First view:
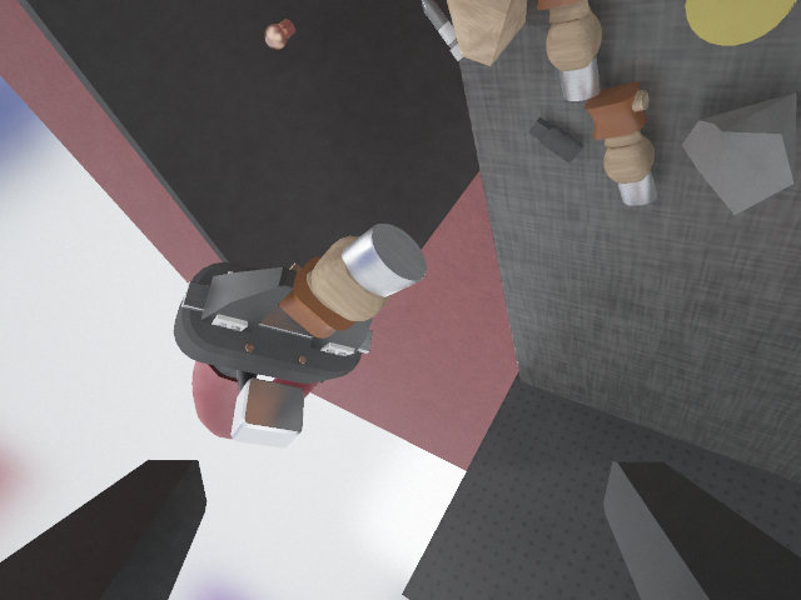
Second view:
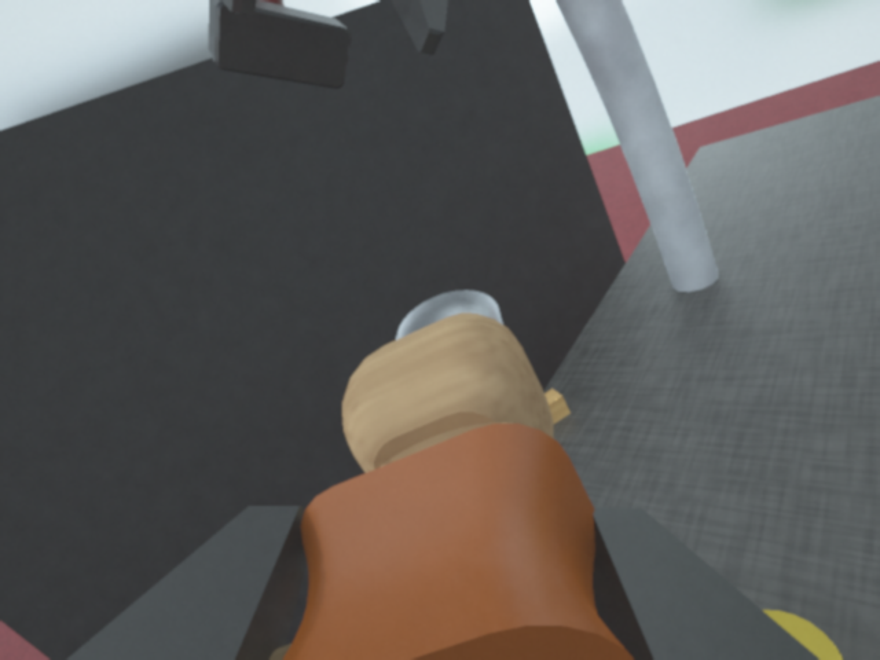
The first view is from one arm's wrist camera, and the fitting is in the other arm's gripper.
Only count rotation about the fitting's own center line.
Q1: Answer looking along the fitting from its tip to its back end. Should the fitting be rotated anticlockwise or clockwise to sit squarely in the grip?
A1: Anticlockwise
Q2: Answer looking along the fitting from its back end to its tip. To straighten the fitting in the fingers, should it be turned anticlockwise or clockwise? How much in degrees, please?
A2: 26° clockwise
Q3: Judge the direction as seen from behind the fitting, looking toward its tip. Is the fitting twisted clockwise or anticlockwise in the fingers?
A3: Anticlockwise
